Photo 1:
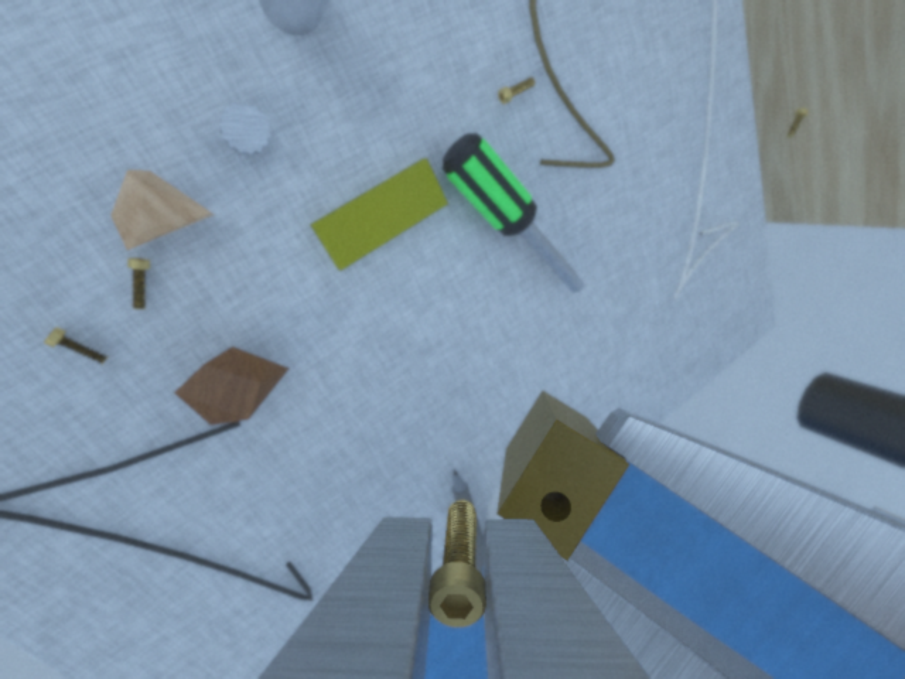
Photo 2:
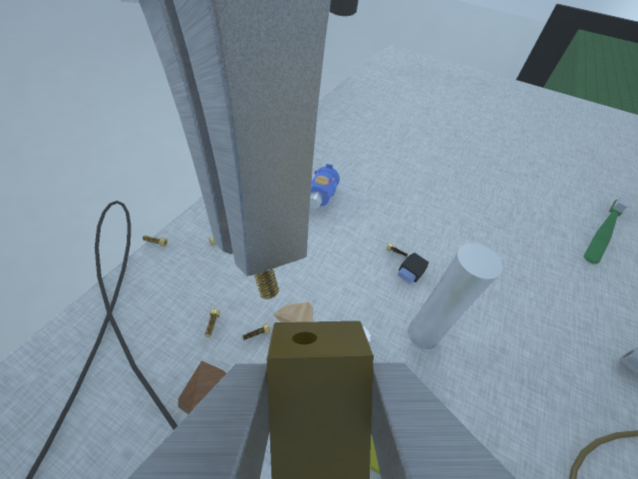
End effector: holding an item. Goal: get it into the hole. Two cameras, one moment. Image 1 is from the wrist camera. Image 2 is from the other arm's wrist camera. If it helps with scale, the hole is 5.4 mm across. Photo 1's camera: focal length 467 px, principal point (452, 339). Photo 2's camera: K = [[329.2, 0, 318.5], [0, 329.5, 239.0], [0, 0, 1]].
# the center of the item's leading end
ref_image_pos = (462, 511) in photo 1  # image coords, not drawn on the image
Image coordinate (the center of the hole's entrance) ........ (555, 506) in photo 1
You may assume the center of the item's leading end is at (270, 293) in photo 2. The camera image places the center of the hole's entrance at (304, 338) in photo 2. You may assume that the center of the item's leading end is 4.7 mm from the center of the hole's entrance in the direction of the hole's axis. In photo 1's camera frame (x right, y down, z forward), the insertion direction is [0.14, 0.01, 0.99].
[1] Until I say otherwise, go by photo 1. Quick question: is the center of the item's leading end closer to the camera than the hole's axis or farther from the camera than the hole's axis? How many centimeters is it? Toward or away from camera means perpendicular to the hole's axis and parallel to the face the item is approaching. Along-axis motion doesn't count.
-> 0.1 cm farther
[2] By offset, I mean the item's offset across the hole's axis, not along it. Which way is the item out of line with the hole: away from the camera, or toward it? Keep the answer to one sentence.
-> It is out of line away from the camera.
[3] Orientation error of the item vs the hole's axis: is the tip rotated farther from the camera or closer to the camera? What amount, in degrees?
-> 15° closer
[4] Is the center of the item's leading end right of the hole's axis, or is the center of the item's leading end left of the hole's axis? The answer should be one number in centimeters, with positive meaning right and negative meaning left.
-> -1.6
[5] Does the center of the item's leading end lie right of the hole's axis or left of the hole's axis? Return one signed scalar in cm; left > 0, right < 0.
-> 1.6
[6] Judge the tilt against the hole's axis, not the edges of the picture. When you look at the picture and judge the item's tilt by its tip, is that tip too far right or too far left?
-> The tip is too far left.
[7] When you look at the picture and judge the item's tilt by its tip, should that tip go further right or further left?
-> The tip should go further right.
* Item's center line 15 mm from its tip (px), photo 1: (458, 576)
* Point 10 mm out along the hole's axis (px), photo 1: (560, 528)
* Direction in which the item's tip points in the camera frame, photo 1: [0.06, -0.25, 0.97]
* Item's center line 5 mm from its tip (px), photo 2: (265, 276)
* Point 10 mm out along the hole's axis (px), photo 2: (303, 293)
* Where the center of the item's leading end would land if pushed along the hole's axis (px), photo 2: (270, 311)
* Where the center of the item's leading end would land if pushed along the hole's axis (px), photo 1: (465, 502)
